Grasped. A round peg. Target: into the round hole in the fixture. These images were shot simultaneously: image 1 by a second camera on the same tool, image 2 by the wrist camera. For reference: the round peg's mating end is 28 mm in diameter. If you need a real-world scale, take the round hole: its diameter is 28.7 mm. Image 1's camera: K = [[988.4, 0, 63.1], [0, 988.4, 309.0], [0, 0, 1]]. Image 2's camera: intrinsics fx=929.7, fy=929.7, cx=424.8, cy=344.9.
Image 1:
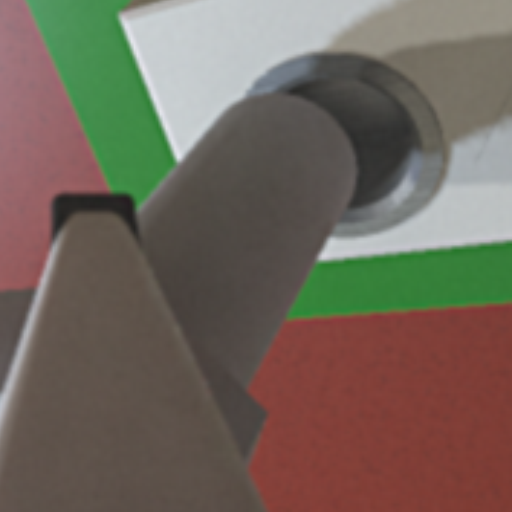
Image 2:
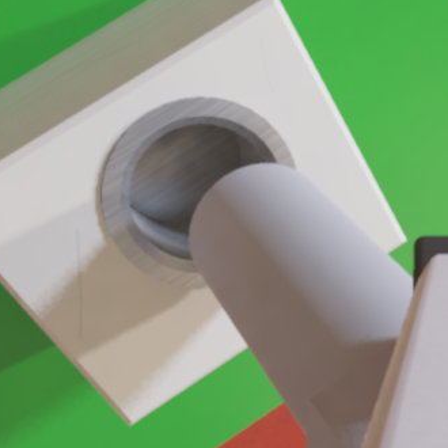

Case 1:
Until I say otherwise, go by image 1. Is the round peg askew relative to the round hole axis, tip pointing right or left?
right
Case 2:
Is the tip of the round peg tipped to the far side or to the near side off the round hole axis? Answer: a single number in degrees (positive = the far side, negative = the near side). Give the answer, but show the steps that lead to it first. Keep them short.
If it were straight, the round peg would be seen about 34° from end-on
It's seen about 31° from end-on
Its rear end leans 34 - 31 = 3° to the near side, so its tip points to the far side
=> 3
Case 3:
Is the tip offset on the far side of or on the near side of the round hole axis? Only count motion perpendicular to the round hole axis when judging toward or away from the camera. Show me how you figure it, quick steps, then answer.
Image 1: tip at (279, 163), round hole at (332, 151)
Image 2: tip at (258, 230), round hole at (204, 197)
Let g be the gap along the axis, d the offset away from image 1's camera, and s the offset to the right in image 1
s ≈ -7.7 mm
In image 1 it looks 5.3 mm out along the axis: 0.53 g + 0.84 d + 0.03 s = 5.3
In image 2 it looks 10.8 mm out along the axis: 0.37 g - 0.71 d - 0.6 s = 10.8
Solving: g = 13.3 mm, d = -1.8 mm
=> near side
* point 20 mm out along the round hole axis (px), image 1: (306, 209)
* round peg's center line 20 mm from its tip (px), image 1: (243, 216)
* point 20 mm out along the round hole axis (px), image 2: (229, 230)
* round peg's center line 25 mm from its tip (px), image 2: (305, 287)
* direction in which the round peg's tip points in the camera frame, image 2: [-0.46, -0.49, 0.74]
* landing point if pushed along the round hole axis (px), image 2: (241, 208)
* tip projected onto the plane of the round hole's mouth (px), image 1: (298, 127)
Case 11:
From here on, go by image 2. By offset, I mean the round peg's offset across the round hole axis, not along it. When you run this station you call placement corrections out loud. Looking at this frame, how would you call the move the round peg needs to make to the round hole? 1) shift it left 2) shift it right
1
